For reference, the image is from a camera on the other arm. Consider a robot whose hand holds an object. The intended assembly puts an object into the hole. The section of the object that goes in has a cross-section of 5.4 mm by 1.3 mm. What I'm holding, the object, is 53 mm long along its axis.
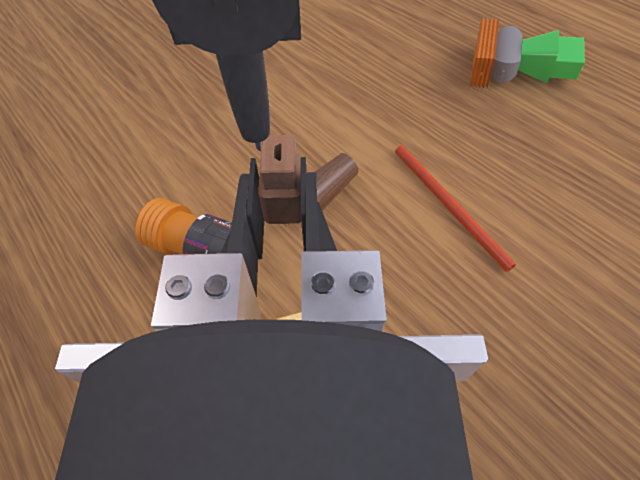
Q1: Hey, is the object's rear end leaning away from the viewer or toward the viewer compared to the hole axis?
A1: toward
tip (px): (259, 145)
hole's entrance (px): (277, 152)
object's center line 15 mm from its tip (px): (250, 103)
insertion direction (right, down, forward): [0.01, 0.51, 0.86]
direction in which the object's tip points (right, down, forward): [0.01, 0.44, 0.90]
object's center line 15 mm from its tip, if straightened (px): (250, 99)
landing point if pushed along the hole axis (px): (260, 153)
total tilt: 5°
